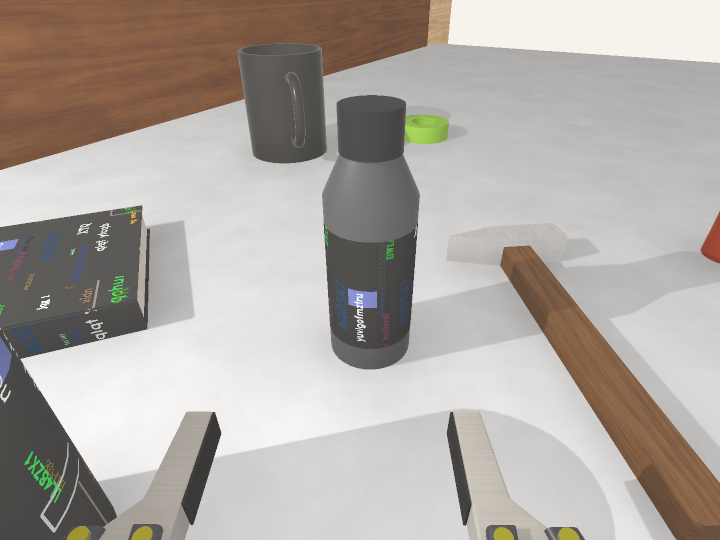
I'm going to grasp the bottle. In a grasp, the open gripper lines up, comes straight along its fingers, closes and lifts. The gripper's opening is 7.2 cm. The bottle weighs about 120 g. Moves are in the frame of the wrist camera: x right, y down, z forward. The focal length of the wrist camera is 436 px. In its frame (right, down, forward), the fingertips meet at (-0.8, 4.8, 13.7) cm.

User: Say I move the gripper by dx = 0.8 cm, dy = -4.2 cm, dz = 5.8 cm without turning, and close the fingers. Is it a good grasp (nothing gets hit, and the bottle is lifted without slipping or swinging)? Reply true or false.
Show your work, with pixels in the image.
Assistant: Open fingertips: (279, 282) and (440, 282)
Their height above the table: 5.9 cm
Way in: clear.
Between the pads: nothing. They close 0.3 cm short of it.
Answer: false

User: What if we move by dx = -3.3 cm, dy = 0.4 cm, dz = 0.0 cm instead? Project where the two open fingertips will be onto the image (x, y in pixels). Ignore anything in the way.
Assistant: (113, 434) and (342, 434)

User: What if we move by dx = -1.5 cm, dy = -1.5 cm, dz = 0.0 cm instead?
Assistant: (169, 375) and (398, 375)

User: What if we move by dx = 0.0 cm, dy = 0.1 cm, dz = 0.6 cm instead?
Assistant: (224, 420) and (444, 420)

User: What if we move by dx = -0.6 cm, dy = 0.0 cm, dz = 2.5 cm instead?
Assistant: (224, 399) and (418, 399)
